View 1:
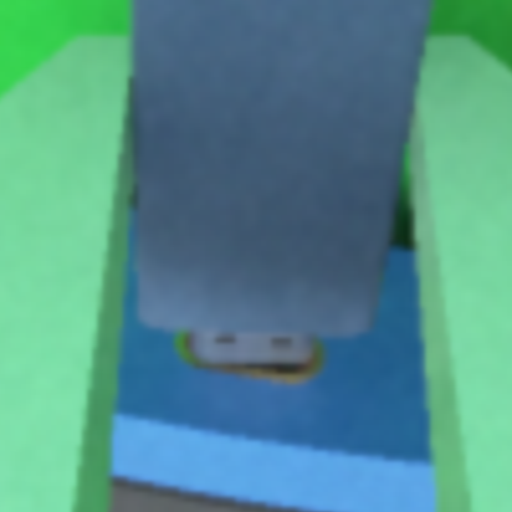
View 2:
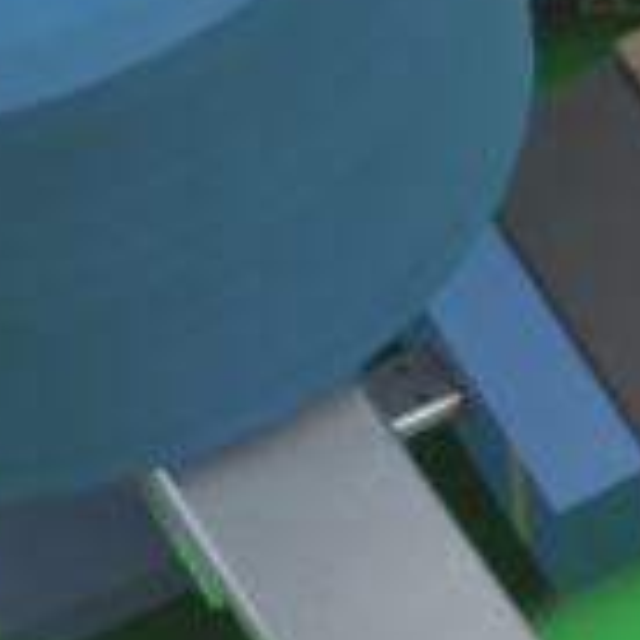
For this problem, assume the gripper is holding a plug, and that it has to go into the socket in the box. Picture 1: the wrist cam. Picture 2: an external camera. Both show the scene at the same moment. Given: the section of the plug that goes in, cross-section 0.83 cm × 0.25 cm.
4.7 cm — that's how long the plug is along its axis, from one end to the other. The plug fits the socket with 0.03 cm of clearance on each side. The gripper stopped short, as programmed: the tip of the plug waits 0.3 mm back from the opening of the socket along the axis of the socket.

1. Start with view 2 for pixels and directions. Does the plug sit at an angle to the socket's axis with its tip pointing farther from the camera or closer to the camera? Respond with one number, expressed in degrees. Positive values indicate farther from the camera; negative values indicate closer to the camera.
-0.9
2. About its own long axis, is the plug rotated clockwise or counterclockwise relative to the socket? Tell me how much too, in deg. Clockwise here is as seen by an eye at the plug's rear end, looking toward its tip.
10.6 degrees counterclockwise
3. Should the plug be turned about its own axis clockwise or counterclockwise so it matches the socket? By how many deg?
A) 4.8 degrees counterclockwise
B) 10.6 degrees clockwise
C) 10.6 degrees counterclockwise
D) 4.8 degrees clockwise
B
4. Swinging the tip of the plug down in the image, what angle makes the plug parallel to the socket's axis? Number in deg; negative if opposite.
-2.0
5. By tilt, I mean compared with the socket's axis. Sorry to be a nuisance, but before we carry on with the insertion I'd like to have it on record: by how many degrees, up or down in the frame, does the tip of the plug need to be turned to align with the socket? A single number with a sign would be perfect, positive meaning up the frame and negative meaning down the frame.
+2.0°
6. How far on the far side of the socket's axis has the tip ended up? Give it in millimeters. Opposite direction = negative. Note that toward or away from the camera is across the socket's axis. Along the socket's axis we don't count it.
0
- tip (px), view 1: (252, 350)
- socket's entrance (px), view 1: (250, 349)
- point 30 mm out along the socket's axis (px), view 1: (251, 52)
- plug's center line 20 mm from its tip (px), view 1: (266, 173)
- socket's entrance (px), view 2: (450, 379)
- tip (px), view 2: (446, 377)
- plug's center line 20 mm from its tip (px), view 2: (248, 469)
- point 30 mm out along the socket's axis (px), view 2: (157, 528)
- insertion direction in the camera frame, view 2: [0.87, -0.46, 0.19]
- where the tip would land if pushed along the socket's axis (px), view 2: (449, 375)
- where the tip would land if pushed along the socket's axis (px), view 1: (252, 352)
